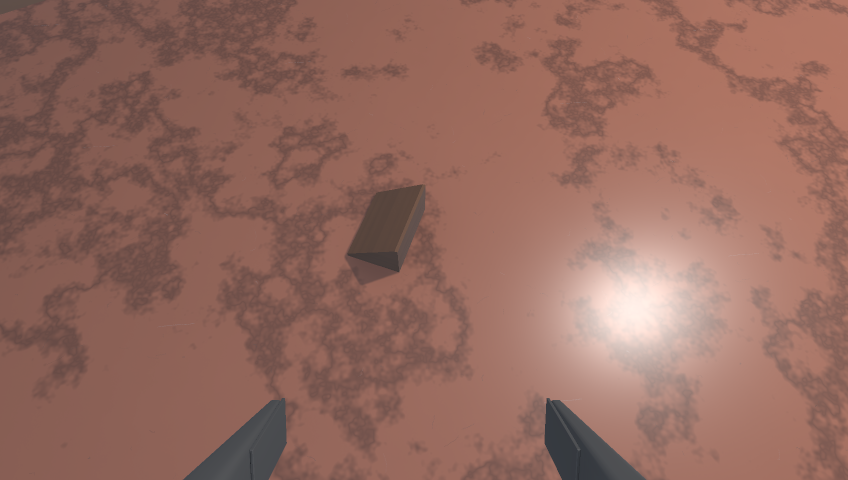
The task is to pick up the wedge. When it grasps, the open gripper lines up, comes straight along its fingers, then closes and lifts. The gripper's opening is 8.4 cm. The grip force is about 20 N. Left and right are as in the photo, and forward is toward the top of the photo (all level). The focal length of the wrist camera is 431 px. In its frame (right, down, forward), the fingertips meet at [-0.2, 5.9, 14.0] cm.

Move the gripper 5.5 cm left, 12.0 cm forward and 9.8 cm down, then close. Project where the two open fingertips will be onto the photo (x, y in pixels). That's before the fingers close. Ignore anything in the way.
[269, 234] and [398, 235]

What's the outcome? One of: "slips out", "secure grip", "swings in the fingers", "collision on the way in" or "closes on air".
collision on the way in

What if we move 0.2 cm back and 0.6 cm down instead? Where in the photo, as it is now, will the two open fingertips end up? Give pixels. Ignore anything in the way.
[290, 427] and [540, 427]

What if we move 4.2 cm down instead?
[313, 429] and [517, 429]
